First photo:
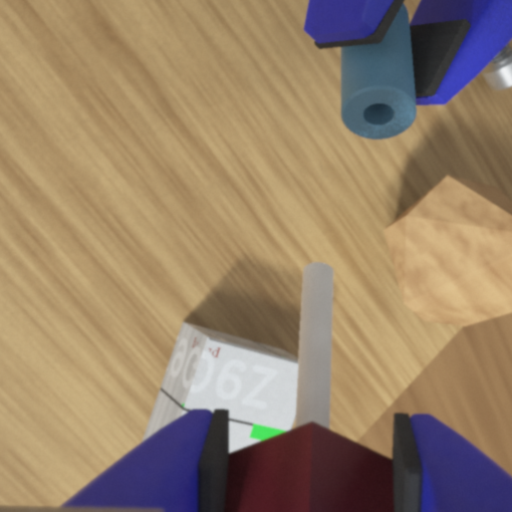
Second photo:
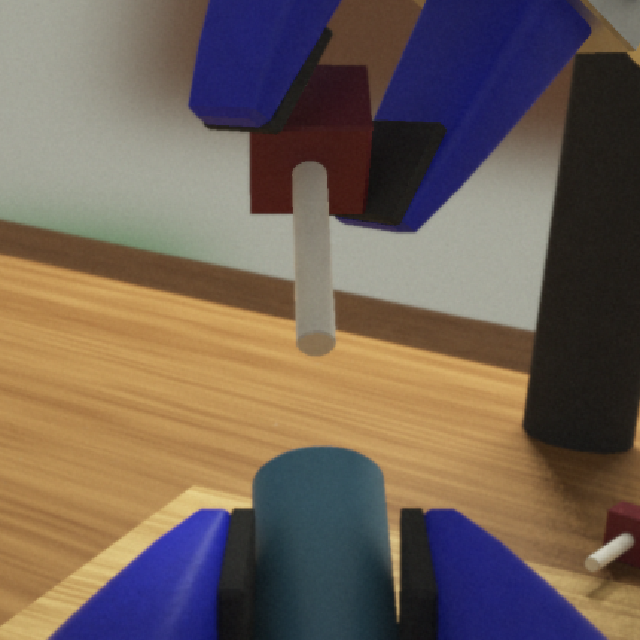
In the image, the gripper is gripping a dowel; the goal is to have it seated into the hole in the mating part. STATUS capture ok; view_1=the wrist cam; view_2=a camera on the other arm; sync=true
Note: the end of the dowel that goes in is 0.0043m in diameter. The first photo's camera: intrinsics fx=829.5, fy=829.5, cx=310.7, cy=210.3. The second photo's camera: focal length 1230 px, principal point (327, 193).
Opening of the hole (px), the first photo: (378, 115)
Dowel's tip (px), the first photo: (318, 270)
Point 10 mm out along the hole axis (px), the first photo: (380, 164)
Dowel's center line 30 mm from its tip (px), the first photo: (310, 477)
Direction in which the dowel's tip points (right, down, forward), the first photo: [0.04, -0.78, 0.63]
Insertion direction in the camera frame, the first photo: [0.02, -0.78, 0.62]
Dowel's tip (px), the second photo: (316, 345)
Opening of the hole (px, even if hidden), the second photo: (317, 481)
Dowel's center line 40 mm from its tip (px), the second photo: (307, 108)
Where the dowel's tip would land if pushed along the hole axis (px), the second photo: (328, 546)
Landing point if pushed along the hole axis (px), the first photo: (320, 144)

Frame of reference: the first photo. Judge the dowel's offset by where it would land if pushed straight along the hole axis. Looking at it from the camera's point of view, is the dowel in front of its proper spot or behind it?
behind

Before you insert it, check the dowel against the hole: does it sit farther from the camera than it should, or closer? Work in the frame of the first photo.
Farther

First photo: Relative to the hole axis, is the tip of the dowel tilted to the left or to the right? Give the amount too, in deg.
Right, 1°

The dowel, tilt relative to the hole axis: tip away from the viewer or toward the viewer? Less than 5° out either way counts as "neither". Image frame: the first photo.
neither
